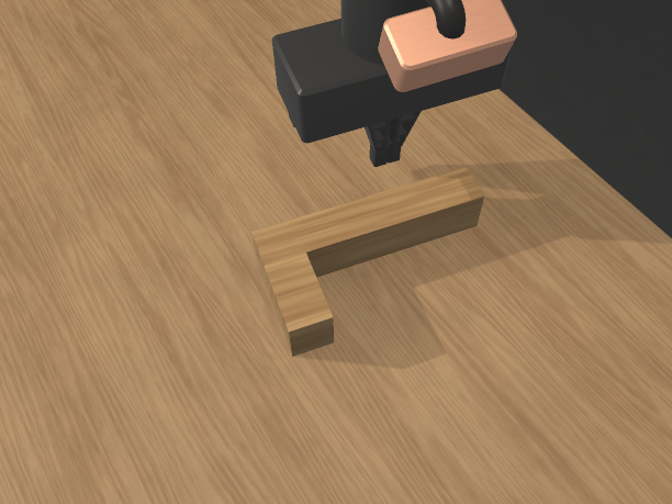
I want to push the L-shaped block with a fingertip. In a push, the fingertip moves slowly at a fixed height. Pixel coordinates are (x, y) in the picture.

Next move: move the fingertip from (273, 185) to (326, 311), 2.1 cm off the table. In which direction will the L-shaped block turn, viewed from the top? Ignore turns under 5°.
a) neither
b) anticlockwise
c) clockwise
b
